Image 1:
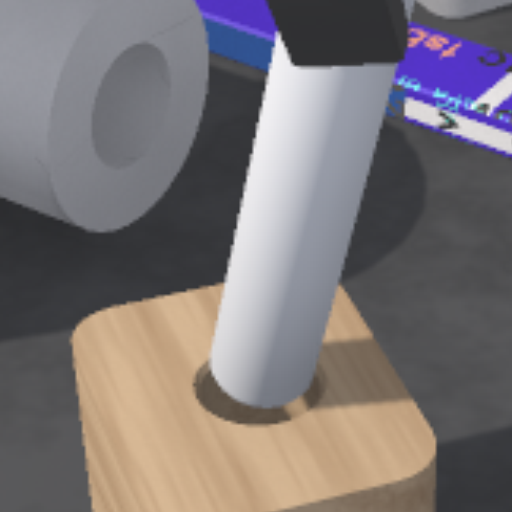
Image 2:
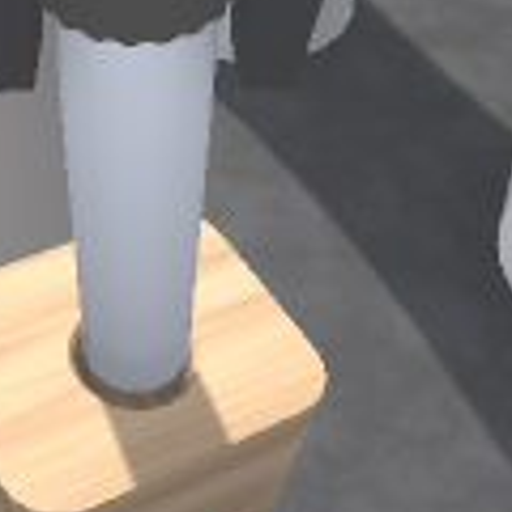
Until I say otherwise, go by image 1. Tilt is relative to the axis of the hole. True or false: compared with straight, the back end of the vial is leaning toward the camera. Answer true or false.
true
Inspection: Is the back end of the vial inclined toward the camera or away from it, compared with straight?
The back end is inclined 10° toward the camera.
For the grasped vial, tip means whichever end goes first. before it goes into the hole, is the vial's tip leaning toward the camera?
no
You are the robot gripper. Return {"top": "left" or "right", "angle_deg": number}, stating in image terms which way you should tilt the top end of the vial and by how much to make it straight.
{"top": "left", "angle_deg": 11}
